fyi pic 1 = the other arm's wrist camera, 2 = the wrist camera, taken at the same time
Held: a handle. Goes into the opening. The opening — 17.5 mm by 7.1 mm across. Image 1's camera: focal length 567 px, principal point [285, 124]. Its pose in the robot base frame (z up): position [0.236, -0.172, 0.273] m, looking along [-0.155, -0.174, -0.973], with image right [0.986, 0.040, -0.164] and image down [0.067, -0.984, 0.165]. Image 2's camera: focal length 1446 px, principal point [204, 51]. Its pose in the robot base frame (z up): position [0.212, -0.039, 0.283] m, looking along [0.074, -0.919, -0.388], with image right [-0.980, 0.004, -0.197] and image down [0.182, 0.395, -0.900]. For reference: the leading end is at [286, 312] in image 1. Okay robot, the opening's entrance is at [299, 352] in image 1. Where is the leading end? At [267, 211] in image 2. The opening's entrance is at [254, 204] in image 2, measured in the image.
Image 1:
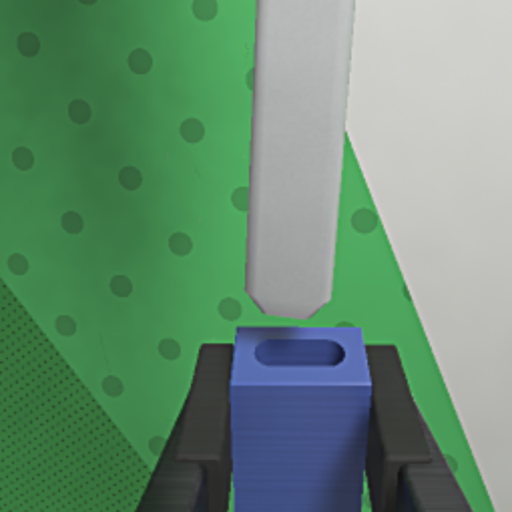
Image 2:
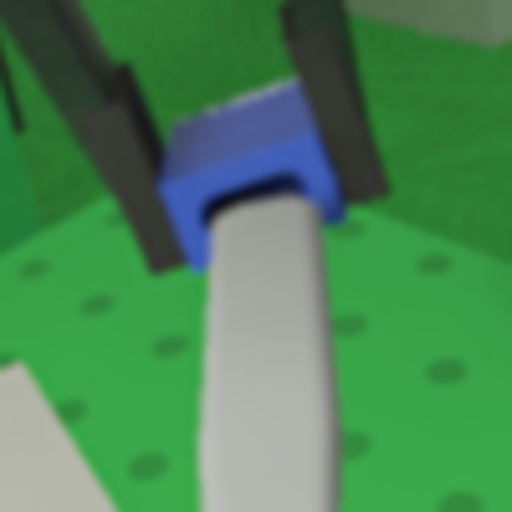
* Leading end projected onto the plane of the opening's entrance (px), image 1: [285, 359]
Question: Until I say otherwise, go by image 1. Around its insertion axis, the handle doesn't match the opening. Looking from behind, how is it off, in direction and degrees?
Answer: Clockwise by 8°
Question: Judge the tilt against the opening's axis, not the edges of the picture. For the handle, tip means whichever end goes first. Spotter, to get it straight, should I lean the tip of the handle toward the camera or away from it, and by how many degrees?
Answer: Away from the camera, 7°
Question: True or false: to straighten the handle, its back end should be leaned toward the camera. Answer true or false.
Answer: true
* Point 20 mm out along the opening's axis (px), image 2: [254, 249]
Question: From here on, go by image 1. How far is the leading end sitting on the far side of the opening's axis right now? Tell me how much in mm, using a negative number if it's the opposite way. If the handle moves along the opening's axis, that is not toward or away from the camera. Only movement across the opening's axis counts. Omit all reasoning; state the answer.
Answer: -2
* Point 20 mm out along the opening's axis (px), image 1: [301, 264]
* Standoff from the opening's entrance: 11 mm
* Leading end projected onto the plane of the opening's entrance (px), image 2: [266, 187]
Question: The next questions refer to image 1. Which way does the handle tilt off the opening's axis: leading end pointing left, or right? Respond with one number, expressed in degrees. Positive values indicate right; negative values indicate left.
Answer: -3
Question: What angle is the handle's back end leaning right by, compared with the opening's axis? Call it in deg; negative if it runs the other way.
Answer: +3
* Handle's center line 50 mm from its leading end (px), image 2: [270, 406]
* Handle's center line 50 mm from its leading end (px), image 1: [303, 35]
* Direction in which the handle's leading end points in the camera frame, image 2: [0.03, -0.34, 0.94]
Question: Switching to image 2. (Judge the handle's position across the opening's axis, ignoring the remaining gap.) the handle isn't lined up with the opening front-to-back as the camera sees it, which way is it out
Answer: forward, toward the camera
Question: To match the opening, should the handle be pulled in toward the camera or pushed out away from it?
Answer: Pushed out
